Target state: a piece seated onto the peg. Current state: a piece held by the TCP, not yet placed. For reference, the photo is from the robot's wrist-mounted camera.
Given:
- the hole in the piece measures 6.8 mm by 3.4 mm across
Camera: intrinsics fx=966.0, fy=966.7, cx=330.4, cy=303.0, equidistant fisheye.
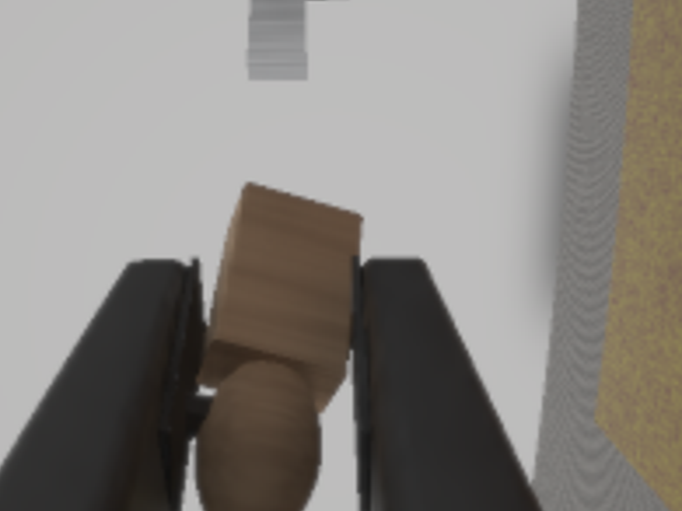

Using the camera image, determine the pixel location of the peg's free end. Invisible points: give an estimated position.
[277, 70]
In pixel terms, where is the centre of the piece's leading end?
[294, 221]
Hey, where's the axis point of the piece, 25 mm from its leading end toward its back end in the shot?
[255, 472]
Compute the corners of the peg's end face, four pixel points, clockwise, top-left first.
[246, 60], [307, 58], [307, 79], [248, 81]
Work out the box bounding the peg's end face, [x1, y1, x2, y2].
[246, 58, 307, 81]
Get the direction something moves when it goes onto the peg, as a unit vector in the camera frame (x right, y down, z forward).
[-0.03, -0.80, 0.60]
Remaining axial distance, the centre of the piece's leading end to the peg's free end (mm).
22.4 mm
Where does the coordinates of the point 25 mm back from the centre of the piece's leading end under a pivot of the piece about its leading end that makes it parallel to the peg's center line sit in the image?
[297, 472]
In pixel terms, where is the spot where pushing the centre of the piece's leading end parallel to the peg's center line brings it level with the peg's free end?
[293, 64]
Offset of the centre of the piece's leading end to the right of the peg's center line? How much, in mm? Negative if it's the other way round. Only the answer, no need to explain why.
1.6
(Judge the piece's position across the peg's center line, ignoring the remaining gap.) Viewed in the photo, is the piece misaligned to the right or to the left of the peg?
Right
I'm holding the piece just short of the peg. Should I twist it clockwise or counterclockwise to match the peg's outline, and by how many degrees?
Counterclockwise, 18 degrees.
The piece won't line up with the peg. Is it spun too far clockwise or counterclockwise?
It's spun 18° too far clockwise.
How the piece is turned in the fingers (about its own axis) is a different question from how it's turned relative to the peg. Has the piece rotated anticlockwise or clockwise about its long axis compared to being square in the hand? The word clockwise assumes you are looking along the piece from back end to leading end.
Clockwise
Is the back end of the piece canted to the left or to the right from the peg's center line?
Left
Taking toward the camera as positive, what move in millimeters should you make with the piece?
-0.7 mm
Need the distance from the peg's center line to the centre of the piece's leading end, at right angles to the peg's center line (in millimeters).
1.8 mm
